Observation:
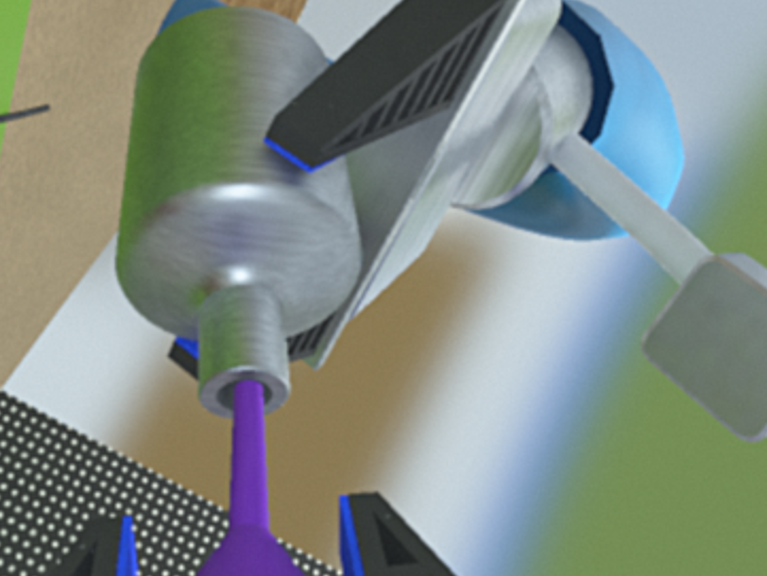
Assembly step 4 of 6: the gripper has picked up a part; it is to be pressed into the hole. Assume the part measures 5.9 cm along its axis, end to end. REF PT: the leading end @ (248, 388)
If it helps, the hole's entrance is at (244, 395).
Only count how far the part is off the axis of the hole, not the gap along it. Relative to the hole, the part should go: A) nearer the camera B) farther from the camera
B

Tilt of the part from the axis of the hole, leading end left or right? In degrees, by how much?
Right, 1.6 degrees

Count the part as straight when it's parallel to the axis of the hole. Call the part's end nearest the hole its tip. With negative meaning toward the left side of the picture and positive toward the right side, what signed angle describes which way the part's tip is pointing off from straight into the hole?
+1.6°

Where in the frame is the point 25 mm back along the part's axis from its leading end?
(248, 536)

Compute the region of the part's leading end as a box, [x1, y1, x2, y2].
[233, 380, 262, 396]

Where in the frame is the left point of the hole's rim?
(215, 397)

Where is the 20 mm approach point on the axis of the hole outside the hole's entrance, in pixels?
(247, 507)

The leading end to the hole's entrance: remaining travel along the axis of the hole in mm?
1.5 mm

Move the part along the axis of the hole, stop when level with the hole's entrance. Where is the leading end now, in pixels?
(247, 381)

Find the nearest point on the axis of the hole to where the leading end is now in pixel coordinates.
(244, 402)
